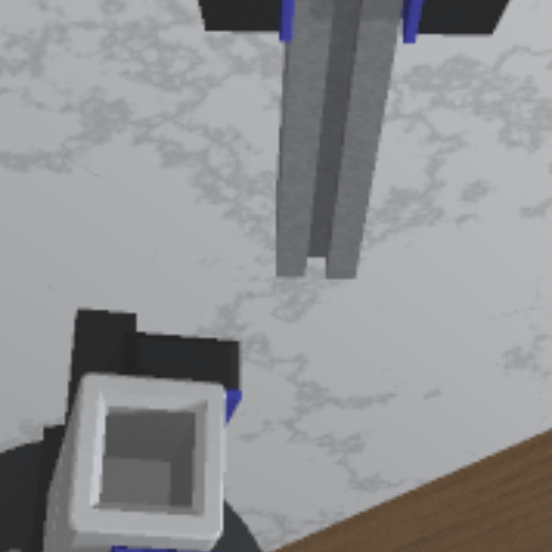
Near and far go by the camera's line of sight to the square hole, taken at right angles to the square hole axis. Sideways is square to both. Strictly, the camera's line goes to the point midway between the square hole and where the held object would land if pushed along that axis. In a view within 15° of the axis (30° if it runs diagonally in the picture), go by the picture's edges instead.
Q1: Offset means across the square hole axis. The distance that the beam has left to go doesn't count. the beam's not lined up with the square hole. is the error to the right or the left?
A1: to the right
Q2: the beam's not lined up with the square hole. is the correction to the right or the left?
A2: to the left
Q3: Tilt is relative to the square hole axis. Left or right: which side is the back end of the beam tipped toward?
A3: Left
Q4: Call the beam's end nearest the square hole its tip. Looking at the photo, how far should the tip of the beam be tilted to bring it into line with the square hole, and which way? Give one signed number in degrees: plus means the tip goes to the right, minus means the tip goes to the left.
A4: -10°
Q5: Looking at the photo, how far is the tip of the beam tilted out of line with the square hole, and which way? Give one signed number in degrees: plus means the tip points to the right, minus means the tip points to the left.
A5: 10°
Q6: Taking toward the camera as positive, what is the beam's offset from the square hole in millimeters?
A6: -32.7 mm
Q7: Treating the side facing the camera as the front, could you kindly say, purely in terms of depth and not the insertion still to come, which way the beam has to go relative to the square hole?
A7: Toward the front
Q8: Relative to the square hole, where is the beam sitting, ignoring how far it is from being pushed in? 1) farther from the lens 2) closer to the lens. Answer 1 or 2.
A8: 1
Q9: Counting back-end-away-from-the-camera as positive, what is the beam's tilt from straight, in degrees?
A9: -5 degrees
